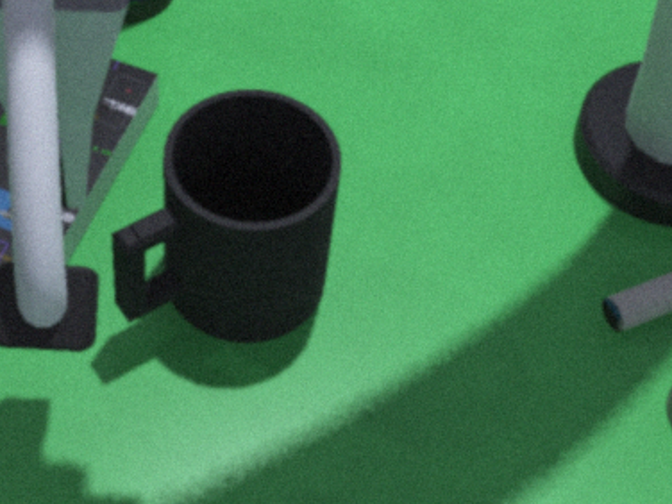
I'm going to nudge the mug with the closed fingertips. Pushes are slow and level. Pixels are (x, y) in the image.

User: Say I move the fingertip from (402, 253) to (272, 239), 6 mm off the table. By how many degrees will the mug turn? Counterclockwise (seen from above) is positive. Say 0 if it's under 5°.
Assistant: 11
